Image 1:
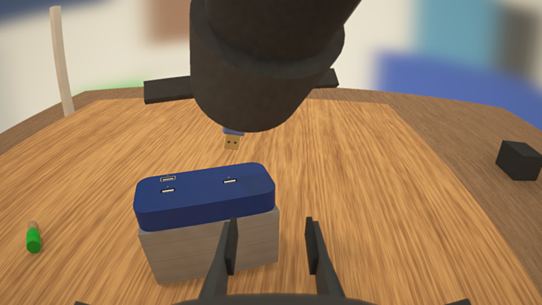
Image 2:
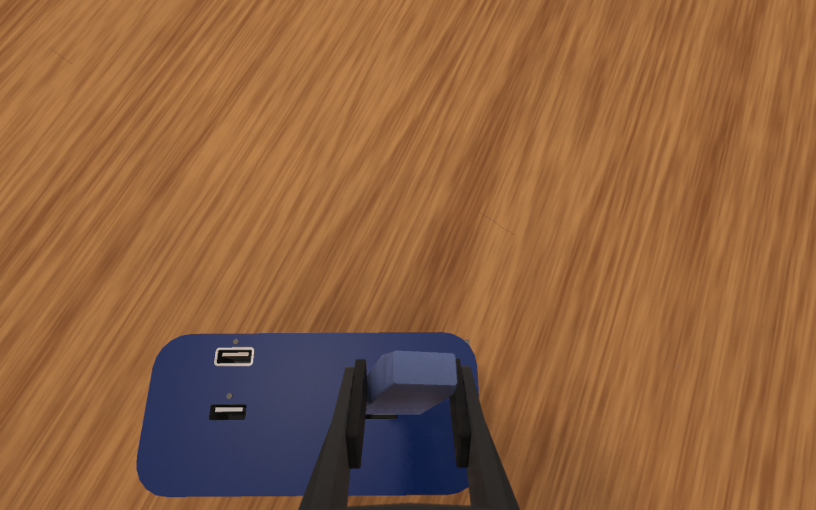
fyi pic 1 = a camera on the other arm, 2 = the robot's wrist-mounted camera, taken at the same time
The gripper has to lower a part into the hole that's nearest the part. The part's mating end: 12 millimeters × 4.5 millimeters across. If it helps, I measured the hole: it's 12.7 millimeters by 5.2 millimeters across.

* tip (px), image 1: (230, 148)
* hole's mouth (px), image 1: (229, 180)
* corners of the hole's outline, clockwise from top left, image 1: (222, 180), (236, 178), (237, 181), (223, 183)
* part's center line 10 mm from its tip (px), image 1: (232, 136)
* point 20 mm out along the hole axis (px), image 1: (228, 160)
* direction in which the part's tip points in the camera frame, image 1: [-0.20, 0.95, 0.23]
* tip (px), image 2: (382, 406)
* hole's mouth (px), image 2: (379, 411)
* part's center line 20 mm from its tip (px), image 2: (397, 392)
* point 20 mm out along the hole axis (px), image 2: (375, 410)
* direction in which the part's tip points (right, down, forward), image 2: [-0.25, 0.46, 0.85]
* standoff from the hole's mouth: 29.7 mm
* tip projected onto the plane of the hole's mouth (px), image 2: (386, 408)
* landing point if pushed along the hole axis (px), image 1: (232, 179)

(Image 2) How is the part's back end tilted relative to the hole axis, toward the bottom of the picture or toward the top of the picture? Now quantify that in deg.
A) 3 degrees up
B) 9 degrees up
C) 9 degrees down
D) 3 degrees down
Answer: B

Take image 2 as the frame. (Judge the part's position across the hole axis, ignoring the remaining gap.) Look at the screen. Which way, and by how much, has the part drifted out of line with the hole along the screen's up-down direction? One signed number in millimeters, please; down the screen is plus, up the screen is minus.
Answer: -0.9 mm
